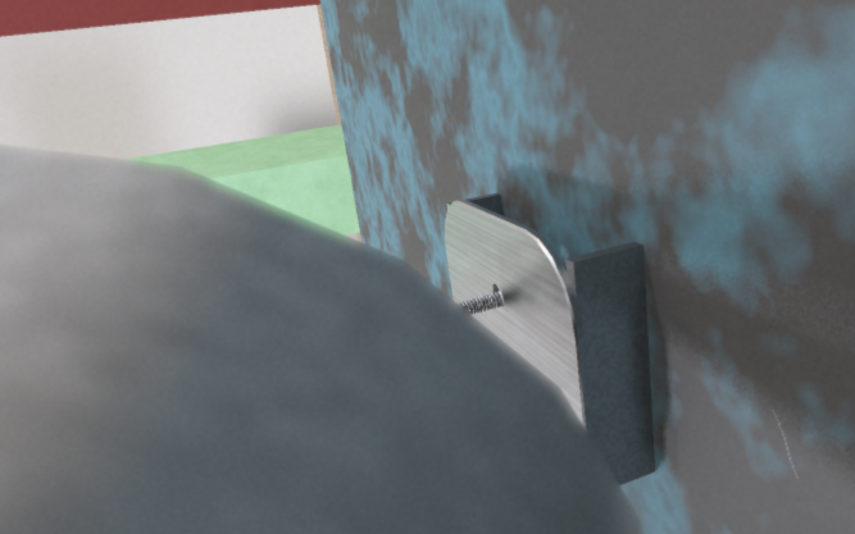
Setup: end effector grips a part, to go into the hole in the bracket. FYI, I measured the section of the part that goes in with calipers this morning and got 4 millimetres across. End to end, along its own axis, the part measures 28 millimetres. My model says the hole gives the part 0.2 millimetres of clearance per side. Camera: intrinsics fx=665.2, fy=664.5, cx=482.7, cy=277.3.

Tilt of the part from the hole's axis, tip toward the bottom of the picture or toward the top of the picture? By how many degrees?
0°
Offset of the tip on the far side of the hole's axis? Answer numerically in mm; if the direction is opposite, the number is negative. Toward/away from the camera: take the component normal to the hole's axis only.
-4.1
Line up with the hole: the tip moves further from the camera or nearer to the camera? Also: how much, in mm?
Further, 4.1 mm
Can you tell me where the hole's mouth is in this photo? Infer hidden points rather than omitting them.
(496, 292)
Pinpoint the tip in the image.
(502, 298)
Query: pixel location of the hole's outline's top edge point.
(494, 283)
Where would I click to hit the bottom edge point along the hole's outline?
(498, 301)
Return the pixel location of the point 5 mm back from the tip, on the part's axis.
(482, 304)
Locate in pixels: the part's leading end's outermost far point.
(500, 298)
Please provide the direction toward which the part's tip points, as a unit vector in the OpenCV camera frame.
[0.95, -0.25, 0.16]
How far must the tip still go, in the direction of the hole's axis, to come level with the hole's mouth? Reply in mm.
0.4 mm
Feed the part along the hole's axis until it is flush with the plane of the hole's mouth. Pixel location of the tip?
(503, 298)
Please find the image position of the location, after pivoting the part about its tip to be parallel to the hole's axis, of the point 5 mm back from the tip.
(482, 303)
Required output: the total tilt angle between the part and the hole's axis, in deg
9°
